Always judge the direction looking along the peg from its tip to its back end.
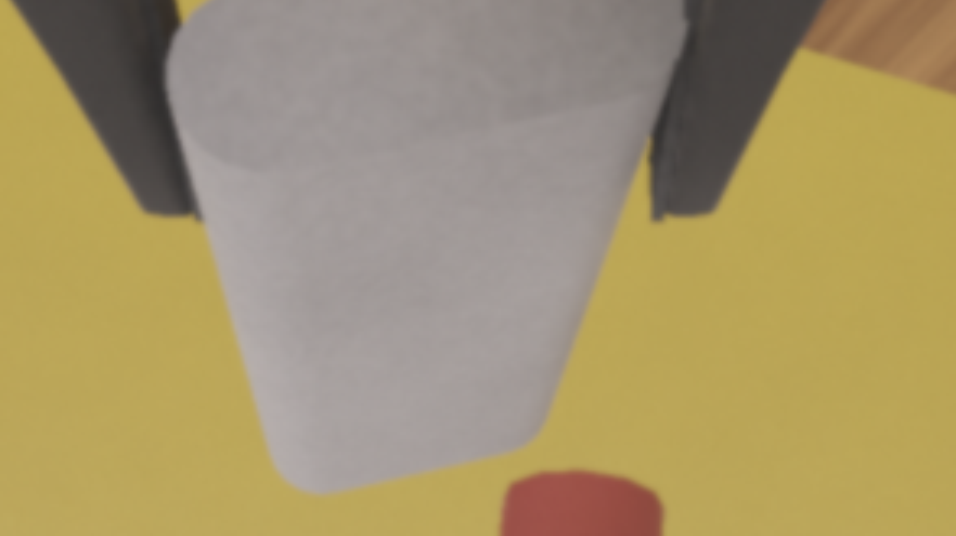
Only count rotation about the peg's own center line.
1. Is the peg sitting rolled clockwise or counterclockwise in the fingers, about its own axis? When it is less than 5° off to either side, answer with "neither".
Clockwise

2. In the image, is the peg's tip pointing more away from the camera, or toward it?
Away
